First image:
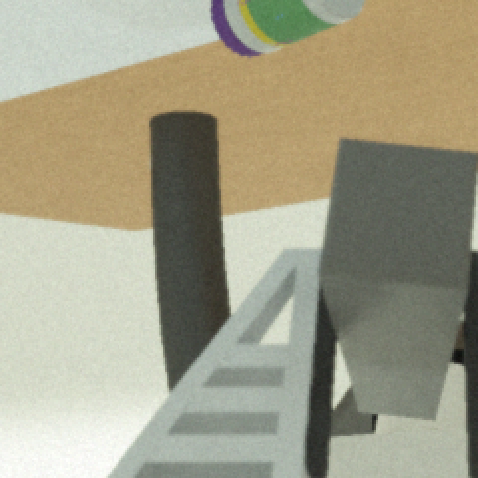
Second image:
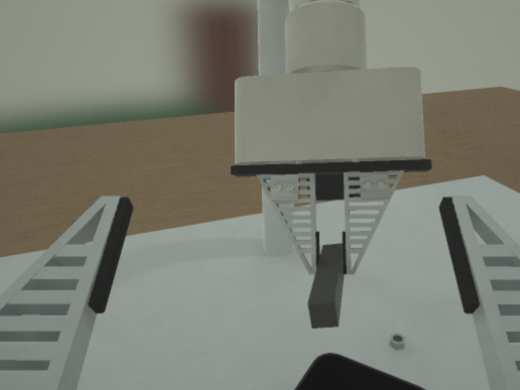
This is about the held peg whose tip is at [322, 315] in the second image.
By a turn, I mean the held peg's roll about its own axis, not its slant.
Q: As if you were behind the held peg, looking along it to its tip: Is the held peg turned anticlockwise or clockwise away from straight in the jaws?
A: Clockwise
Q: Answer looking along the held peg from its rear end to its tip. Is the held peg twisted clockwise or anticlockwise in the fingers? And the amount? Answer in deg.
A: Clockwise, 6°
